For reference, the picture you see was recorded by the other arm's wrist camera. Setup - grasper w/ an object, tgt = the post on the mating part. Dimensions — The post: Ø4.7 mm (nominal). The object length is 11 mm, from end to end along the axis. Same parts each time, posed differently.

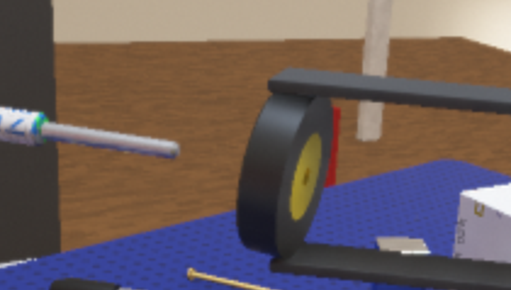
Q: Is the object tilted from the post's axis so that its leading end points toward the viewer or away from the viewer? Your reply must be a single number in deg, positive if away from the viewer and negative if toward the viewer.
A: 1

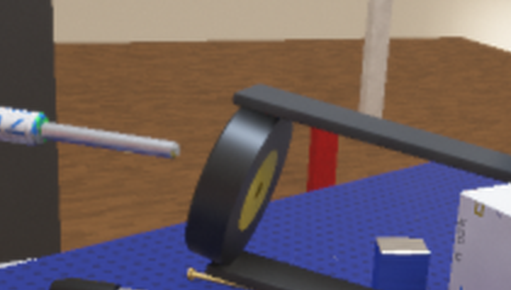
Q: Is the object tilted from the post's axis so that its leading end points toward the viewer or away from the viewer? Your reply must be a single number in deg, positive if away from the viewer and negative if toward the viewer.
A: -4

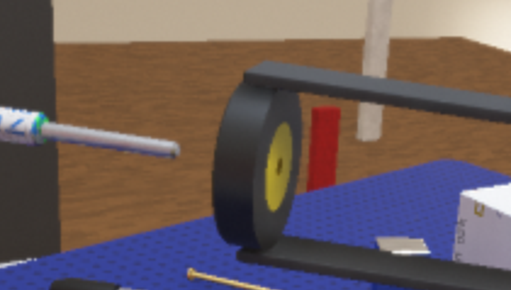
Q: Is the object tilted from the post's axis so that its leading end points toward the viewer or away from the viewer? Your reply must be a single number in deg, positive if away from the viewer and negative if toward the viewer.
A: 0

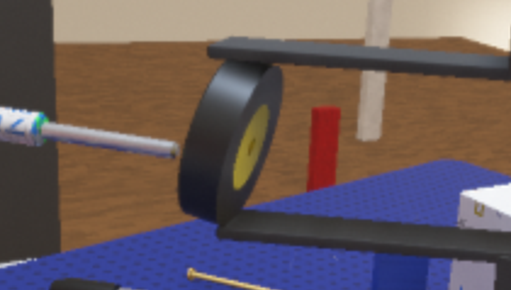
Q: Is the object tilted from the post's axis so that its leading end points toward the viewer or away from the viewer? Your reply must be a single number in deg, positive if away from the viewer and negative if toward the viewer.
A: -3
